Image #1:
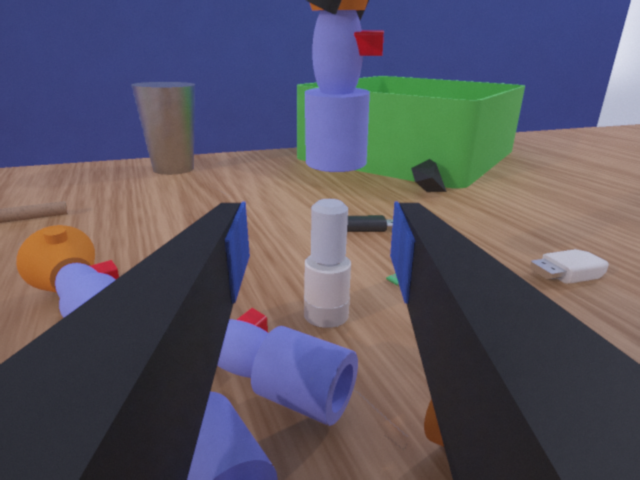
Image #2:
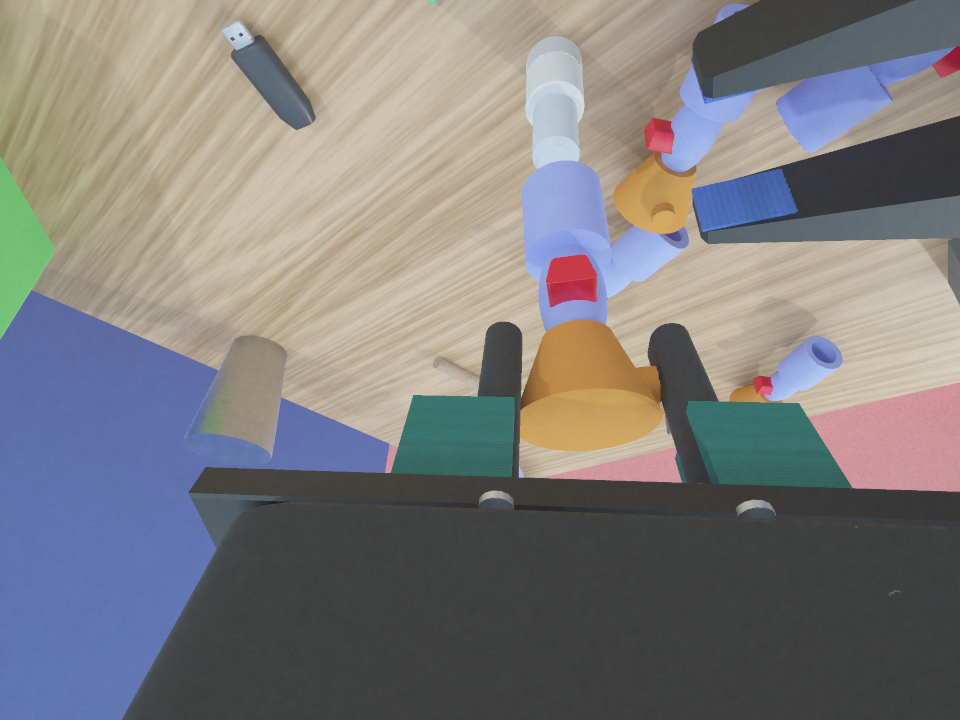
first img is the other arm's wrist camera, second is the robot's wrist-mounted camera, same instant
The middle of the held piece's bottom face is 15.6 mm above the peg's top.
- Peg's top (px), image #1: (330, 202)
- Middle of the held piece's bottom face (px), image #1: (336, 162)
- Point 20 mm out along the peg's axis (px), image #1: (331, 149)
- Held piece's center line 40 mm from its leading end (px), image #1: (337, 39)
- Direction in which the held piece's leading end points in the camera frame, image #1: [0.00, 0.89, 0.46]
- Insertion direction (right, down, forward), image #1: [-0.02, 0.91, 0.41]
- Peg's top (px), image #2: (555, 160)
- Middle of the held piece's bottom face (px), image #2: (560, 192)
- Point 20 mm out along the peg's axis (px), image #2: (557, 209)
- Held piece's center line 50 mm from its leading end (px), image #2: (577, 347)
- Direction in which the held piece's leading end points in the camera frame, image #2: [0.00, -0.86, 0.51]
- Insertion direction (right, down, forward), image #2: [0.06, -0.85, 0.52]
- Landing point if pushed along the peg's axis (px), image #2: (559, 154)
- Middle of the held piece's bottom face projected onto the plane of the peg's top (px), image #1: (334, 204)
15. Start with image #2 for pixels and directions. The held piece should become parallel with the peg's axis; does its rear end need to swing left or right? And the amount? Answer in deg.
Left, 3 deg
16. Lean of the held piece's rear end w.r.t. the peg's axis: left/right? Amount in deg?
Right, 3 deg
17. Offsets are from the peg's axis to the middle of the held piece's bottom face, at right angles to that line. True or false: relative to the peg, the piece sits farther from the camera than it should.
False
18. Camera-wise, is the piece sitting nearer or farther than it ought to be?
nearer
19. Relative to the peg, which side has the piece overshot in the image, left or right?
Right
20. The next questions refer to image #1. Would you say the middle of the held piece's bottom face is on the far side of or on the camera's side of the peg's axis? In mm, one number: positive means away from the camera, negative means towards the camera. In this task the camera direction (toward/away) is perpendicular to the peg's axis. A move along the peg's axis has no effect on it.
-1.4
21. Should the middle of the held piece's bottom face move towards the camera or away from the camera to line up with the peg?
Away
